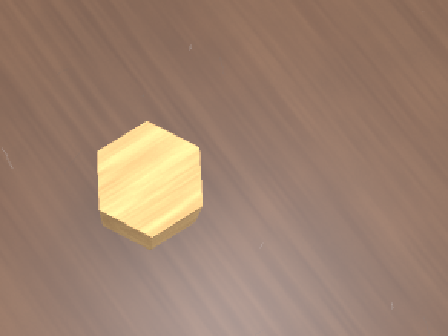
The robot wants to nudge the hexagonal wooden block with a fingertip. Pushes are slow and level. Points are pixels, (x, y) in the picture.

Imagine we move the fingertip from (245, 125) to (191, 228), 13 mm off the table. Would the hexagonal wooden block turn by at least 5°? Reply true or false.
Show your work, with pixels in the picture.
In the picture, it goes mostly down.
The center of mass is at (148, 188).
The push's line passes right of the center of mass.
Pushing down, right of the center of mass, turns it clockwise.
Answer: true
